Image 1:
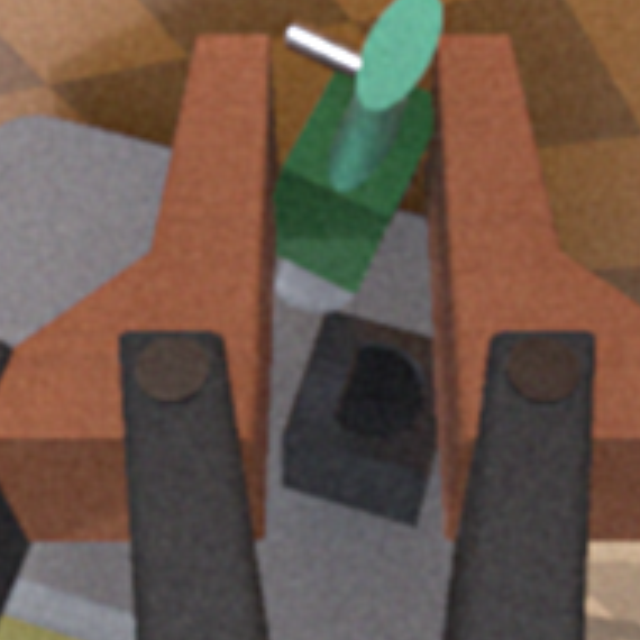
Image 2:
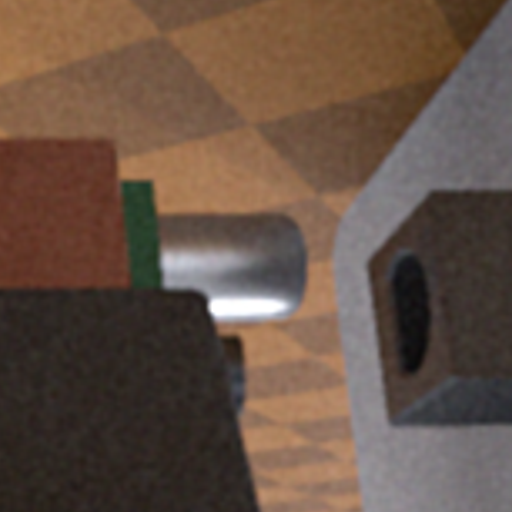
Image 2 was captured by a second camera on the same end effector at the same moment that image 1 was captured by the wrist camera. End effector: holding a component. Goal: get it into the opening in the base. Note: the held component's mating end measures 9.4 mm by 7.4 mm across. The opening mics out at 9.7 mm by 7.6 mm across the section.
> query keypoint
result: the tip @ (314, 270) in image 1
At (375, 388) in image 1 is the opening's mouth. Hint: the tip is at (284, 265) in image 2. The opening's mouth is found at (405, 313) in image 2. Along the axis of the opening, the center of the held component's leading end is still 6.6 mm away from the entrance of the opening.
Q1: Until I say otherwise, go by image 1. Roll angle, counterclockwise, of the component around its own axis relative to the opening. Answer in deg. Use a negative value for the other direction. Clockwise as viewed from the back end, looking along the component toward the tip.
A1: -7
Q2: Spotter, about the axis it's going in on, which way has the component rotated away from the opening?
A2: Clockwise
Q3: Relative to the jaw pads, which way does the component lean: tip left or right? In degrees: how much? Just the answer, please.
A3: 9° left
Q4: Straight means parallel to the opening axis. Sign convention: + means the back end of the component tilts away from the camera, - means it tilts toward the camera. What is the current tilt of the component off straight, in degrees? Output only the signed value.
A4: -6
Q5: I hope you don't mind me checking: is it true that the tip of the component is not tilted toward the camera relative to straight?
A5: Yes
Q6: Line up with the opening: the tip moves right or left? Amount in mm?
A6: 7.0 mm right
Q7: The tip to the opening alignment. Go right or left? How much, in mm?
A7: 7.0 mm right
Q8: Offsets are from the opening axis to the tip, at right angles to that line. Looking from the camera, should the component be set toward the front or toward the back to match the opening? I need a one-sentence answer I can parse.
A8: It should be set toward the front.
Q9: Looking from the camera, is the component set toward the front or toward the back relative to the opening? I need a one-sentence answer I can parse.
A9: It is set toward the back.
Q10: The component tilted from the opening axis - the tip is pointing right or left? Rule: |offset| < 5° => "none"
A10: Left
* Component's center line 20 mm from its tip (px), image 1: (348, 180)
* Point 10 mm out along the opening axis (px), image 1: (381, 342)
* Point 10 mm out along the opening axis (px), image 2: (280, 314)
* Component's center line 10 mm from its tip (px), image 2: (176, 267)
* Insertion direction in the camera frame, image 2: [1.00, -0.01, 0.04]
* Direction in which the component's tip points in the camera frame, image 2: [0.98, -0.02, 0.21]
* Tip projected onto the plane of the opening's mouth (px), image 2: (358, 265)
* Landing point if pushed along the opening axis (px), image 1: (313, 301)
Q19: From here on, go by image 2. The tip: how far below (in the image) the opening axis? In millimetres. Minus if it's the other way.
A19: -4.0
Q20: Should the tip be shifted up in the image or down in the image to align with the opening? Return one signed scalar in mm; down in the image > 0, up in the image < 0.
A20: 4.0
